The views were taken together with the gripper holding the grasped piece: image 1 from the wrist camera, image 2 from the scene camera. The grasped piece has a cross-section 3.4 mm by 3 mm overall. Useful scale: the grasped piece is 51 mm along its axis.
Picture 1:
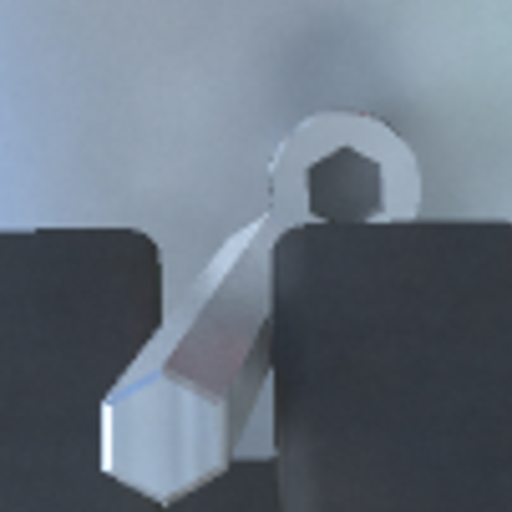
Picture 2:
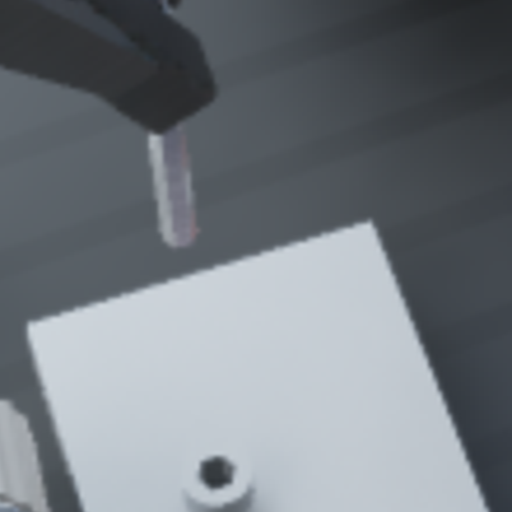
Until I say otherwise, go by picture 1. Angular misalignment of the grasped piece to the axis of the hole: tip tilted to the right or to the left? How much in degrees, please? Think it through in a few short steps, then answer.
Tip at (269, 258)
50 mm back along its center line: (168, 429)
If it were straight, that would be at (303, 437)
The difference has a component of 135.2 px to the left
At about 40.9 px/mm, that's 135.2 / 40.9 = 3.3 mm
Its tail end leans asin(3.3 / 50) = 4° that way, so its tip points to the right
So: right, 4 degrees
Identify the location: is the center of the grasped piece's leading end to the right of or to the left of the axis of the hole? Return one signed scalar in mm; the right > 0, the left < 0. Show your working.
Tip at (269, 258), hole at (346, 188)
Gap along the axis ≈ 37.9 mm
Pushed straight in, it lands at (256, 191)
Its miss has a component of 89.9 px to the left
Scale that way ≈ 20.36 px/mm
Offset = 89.9 / 20.36 = 4.4 mm
So: -4.4
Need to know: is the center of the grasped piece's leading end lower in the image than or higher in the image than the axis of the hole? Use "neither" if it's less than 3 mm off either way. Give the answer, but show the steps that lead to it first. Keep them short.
Tip at (269, 258), hole at (346, 188)
Gap along the axis ≈ 37.9 mm
Pushed straight in, it lands at (256, 191)
Its miss has a component of 2.5 px toward the bottom of the picture
Scale that way ≈ 20.32 px/mm
Offset = 2.5 / 20.32 = 0.1 mm
So: neither
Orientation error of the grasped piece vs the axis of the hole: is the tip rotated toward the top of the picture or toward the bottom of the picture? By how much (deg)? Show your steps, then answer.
Tip at (269, 258)
50 mm back along its center line: (168, 429)
If it were straight, that would be at (303, 437)
The difference has a component of 7.1 px toward the top of the picture
At about 40.59 px/mm, that's 7.1 / 40.59 = 0.2 mm
Its tail end leans asin(0.2 / 50) = 0° that way
So: 0 degrees
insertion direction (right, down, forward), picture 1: [0.00, -0.08, 1.00]
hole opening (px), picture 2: (216, 472)
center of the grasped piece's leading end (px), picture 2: (179, 235)
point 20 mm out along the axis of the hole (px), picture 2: (204, 371)
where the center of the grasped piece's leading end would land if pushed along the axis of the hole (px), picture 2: (204, 437)
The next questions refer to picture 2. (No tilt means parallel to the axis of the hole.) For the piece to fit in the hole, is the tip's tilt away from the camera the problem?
No
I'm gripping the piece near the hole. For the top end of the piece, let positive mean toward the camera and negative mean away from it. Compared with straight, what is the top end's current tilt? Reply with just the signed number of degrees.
-4
